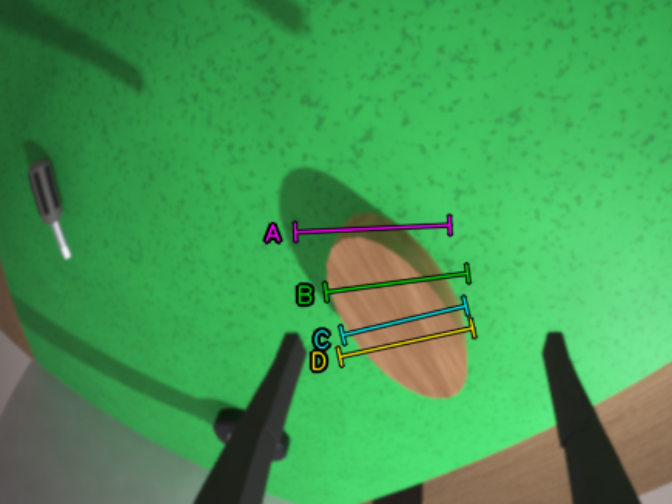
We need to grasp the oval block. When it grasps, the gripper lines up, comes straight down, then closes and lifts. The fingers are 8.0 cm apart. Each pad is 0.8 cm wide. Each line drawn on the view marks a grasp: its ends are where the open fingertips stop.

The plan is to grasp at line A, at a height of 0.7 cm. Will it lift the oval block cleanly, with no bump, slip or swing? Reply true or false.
false
